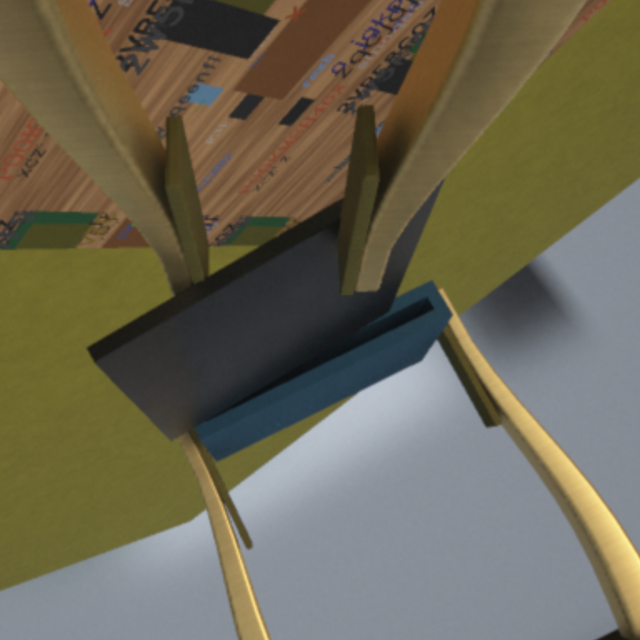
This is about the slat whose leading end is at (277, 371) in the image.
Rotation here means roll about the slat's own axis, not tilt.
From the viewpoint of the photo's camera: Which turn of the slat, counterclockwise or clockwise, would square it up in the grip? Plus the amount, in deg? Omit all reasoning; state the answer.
30° clockwise

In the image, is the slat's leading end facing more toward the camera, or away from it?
Away

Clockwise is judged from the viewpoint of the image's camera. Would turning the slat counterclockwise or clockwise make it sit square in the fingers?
Clockwise

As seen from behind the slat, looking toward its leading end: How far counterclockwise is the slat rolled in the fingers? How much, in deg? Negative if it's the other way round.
30
